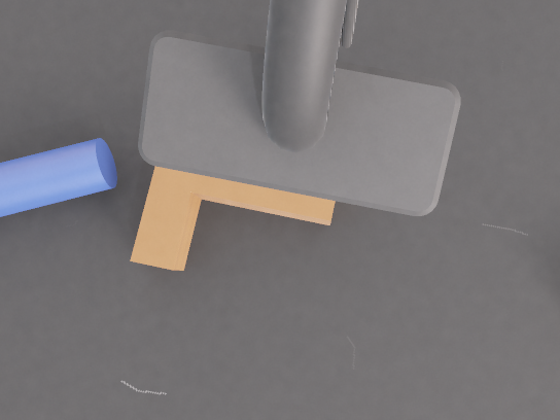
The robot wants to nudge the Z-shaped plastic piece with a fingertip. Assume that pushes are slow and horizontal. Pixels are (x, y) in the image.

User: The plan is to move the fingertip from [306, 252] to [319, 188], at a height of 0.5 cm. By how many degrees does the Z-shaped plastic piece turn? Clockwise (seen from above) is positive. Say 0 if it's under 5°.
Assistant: -21
